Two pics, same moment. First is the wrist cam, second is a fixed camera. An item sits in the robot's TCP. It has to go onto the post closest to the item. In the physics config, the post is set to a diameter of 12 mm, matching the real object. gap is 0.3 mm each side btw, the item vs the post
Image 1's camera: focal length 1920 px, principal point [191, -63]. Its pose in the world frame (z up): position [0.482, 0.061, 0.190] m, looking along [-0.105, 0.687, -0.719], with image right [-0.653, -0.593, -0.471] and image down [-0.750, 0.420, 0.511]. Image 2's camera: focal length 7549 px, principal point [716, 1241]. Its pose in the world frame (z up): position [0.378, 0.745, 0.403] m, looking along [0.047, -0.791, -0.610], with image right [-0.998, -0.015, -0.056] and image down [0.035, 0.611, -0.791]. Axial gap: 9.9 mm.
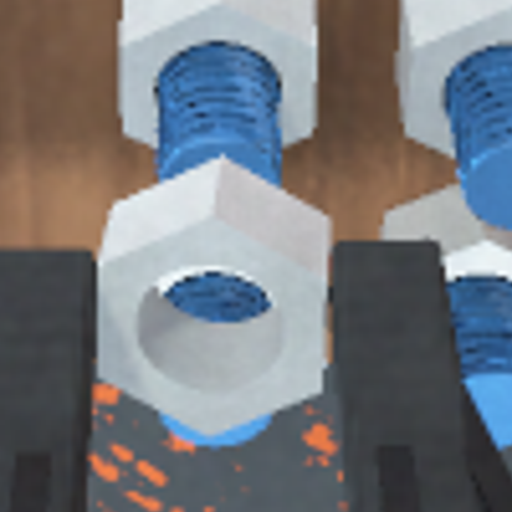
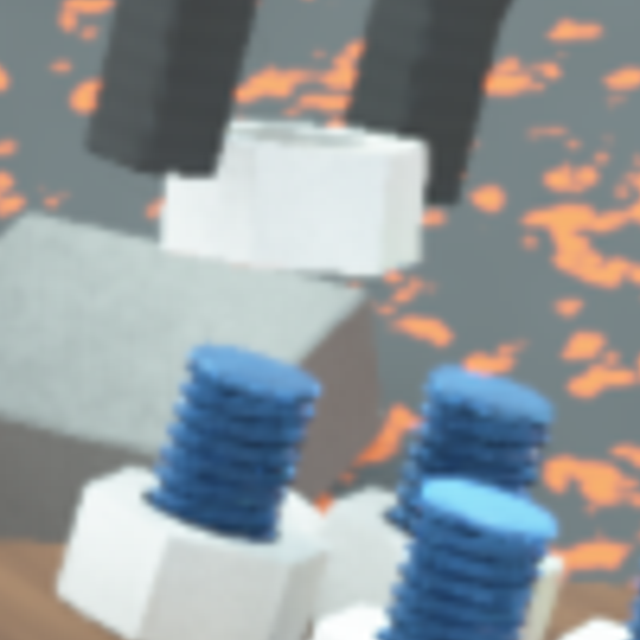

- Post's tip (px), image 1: [219, 186]
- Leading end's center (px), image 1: [220, 263]
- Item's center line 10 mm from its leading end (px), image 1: [210, 328]
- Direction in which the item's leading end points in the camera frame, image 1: [0.10, -0.39, 0.92]
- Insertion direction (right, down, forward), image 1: [0.00, -0.58, 0.81]
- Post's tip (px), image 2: [256, 367]
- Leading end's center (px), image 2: [290, 257]
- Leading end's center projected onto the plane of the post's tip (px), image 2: [256, 367]
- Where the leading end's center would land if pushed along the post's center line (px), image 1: [219, 186]
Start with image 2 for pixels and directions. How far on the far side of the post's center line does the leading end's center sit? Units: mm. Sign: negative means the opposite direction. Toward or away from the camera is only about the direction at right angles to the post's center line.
-0.1
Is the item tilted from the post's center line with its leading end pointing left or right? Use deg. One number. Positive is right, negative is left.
13
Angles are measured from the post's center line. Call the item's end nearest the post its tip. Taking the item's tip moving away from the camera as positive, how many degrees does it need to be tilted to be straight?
5°
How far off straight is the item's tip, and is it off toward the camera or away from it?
5°, toward the camera
